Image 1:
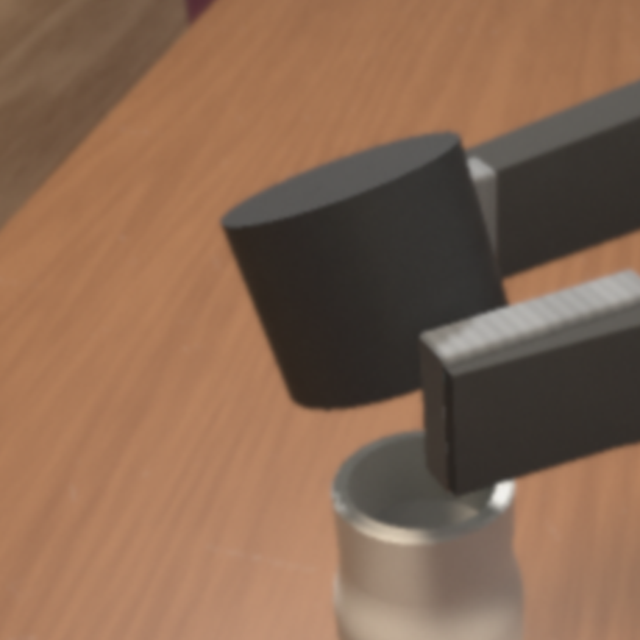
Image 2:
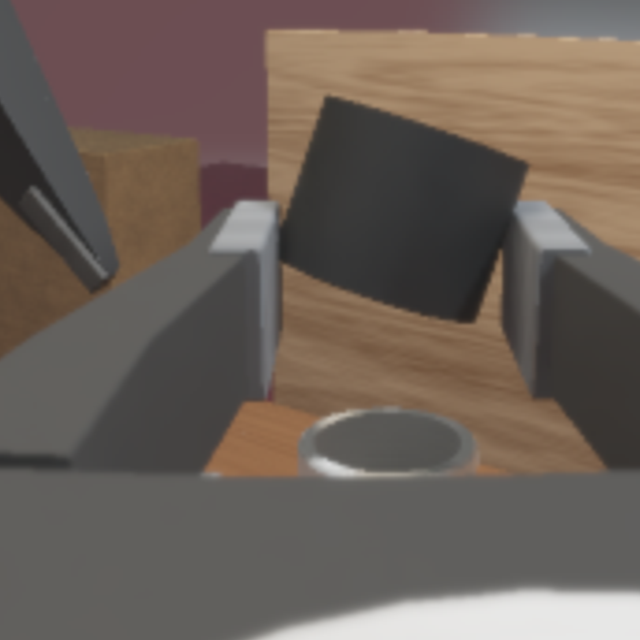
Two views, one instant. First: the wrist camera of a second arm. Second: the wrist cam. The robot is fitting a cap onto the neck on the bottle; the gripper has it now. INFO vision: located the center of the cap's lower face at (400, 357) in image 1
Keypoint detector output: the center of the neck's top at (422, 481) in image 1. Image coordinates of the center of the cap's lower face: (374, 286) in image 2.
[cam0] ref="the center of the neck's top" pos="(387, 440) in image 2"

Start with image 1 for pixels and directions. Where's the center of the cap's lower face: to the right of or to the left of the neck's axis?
left

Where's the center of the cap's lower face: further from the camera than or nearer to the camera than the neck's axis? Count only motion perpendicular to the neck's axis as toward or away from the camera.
nearer

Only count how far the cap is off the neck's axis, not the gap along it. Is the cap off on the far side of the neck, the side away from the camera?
No

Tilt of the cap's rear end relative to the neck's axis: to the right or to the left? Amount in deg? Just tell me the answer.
left, 15 deg

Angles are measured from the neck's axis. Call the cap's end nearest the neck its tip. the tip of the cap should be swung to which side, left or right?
left

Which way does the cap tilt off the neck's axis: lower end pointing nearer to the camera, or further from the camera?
nearer

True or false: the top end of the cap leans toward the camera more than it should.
False

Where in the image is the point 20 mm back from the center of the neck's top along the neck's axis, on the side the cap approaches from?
(417, 389)

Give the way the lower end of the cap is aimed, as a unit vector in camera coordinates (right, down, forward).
[0.31, 0.83, 0.46]

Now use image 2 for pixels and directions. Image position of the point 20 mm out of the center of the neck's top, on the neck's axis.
(388, 340)

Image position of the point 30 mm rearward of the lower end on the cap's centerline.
(427, 130)

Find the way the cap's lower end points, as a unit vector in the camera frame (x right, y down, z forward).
[-0.32, 0.94, 0.08]

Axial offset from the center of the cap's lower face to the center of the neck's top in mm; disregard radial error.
28.9 mm

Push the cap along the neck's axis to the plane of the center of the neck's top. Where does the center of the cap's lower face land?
(374, 432)

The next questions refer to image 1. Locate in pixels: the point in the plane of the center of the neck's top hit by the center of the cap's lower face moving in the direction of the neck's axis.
(409, 494)
